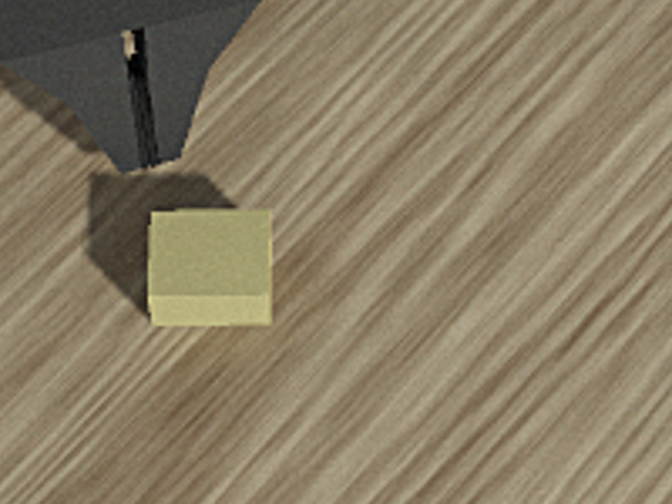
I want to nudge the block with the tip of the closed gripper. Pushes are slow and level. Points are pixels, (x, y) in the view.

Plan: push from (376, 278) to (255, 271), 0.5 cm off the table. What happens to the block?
It slides along with almost no turn.
